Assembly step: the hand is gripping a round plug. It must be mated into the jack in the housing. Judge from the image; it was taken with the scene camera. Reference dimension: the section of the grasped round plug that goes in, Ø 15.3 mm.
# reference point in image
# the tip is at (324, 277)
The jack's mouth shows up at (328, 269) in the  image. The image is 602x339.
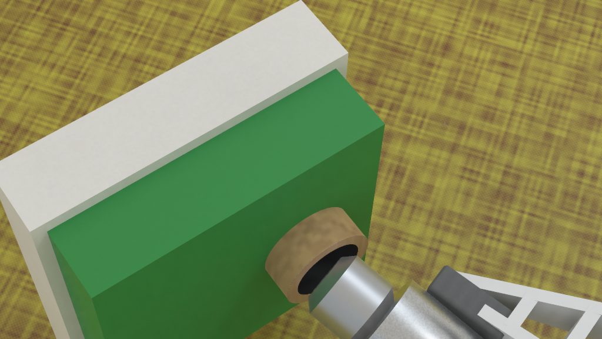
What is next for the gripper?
Tilt the round plug's rear end 12° to the left and 21° nearer to the camera, pivoting on its tip. Shift the round plug 1.5 mm to the right and 3.9 mm further from the camera. Then slide it straight in.
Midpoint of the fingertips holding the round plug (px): (393, 334)
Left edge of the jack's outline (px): (298, 292)
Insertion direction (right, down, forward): [-0.58, -0.70, 0.41]
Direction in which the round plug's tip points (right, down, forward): [-0.77, -0.64, 0.05]
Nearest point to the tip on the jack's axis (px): (334, 277)
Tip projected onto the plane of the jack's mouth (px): (318, 269)
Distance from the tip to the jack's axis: 4.2 mm
